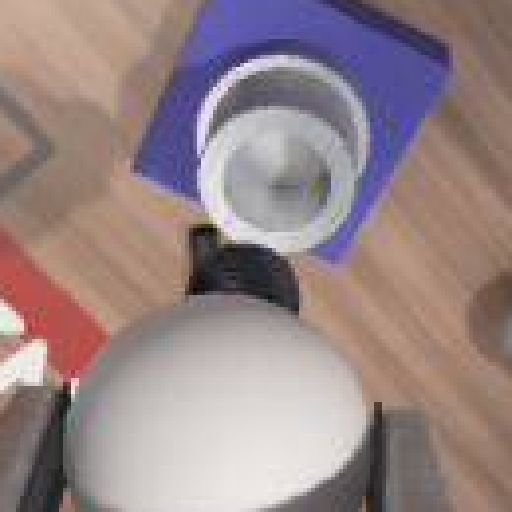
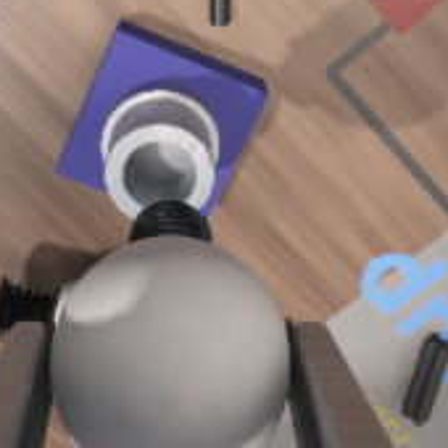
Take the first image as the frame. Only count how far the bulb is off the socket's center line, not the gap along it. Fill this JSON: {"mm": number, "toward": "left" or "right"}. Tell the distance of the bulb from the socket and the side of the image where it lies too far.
{"mm": 2.4, "toward": "left"}

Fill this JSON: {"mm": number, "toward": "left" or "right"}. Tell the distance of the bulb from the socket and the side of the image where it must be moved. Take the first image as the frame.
{"mm": 2.4, "toward": "right"}

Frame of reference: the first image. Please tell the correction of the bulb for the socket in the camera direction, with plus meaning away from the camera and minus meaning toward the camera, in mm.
-2.3 mm

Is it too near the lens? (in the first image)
No

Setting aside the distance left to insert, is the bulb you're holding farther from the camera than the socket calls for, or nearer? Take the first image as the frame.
Farther
